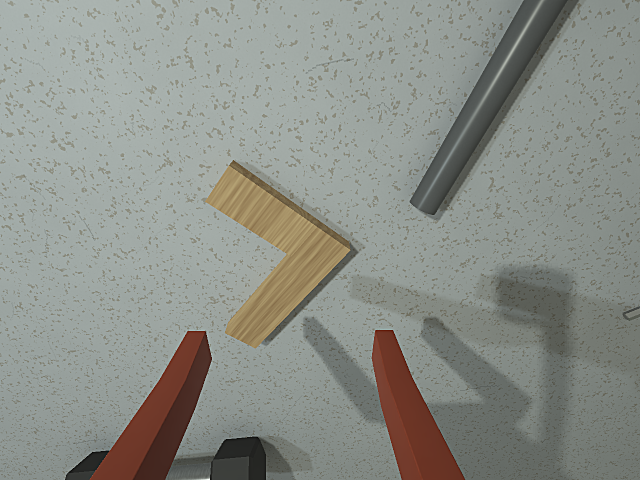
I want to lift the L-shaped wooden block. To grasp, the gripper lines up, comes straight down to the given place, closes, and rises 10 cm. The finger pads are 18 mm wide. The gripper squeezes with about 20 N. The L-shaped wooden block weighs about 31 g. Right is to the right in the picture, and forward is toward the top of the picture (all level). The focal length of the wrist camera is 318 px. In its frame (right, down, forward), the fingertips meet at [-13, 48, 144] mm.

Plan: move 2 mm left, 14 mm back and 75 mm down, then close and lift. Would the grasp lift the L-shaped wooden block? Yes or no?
Yes

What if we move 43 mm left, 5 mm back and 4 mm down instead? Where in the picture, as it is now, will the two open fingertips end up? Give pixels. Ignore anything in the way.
[121, 346] and [280, 345]

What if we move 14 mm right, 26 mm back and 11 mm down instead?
[250, 364] and [391, 363]

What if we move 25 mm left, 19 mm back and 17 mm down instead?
[177, 347] and [318, 346]

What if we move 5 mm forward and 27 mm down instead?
[222, 297] and [365, 297]
